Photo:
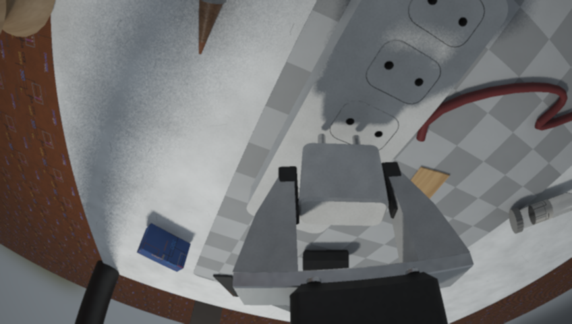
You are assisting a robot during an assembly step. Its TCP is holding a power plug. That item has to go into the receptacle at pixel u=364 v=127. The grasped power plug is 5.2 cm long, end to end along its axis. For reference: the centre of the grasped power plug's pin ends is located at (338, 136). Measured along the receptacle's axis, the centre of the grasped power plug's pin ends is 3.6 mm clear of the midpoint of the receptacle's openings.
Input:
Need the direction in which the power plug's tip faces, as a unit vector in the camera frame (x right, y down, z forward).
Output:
[0.09, -0.70, 0.71]
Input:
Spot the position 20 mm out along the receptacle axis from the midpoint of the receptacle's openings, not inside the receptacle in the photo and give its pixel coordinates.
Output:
(368, 152)
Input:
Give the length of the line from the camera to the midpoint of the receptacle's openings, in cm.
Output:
16.9 cm
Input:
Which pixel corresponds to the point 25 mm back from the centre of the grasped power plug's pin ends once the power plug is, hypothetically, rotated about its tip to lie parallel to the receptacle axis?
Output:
(340, 169)
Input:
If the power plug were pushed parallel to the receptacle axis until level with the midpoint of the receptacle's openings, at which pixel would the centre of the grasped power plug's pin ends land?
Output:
(338, 132)
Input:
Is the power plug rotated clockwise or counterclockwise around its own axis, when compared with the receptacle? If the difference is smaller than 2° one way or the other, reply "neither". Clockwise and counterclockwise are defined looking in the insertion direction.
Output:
Counterclockwise
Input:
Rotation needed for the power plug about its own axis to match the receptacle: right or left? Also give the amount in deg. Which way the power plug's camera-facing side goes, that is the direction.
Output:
25° right
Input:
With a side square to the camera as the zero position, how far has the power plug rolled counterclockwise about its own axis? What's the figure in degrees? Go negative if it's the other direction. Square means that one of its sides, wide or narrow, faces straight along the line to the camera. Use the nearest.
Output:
-7
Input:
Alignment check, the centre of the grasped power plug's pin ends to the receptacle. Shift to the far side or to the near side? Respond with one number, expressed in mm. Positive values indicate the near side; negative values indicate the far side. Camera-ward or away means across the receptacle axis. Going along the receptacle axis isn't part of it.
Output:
1.0
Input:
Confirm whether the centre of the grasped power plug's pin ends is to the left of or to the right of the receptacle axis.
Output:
Left
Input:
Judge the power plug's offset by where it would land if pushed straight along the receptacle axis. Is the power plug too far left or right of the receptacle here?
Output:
left
